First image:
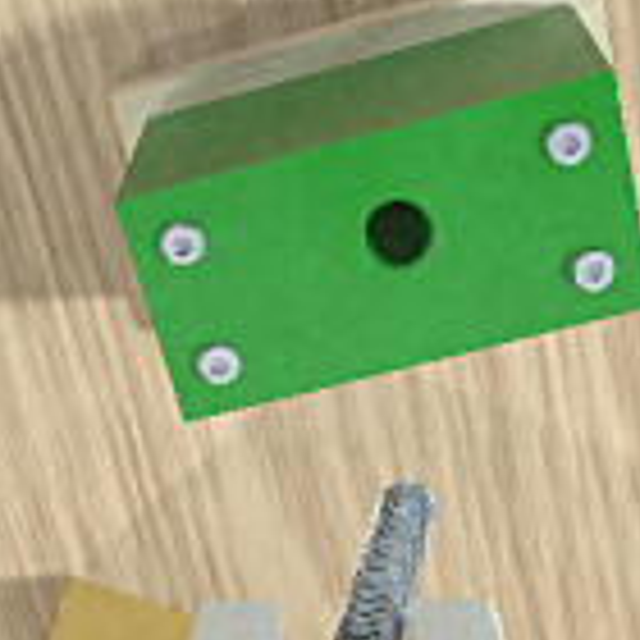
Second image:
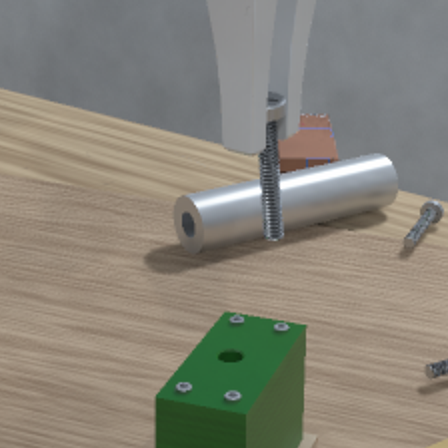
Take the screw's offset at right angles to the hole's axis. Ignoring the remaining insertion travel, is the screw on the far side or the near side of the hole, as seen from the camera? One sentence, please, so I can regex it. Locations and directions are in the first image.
It is on the far side.
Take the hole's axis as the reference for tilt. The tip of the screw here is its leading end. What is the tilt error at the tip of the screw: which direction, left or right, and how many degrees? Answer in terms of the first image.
Right, 9°
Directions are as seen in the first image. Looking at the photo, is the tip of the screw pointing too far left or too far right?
It's pointing too far right.
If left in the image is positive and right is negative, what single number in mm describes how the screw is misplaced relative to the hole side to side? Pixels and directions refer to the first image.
+1.4 mm
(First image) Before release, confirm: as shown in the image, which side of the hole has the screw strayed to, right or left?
Left
